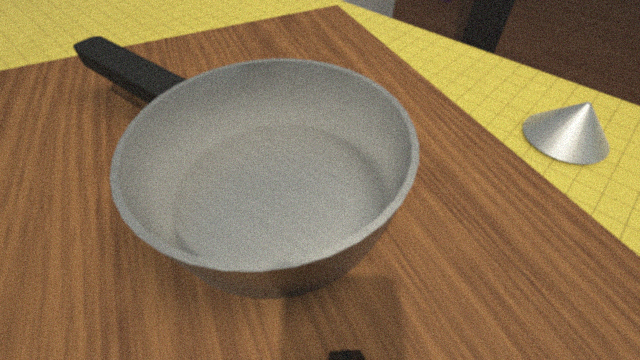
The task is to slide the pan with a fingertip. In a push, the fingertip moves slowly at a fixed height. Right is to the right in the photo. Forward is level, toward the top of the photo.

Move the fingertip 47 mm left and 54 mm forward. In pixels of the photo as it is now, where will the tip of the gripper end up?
(247, 239)

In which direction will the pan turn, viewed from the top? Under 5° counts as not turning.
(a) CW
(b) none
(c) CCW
a
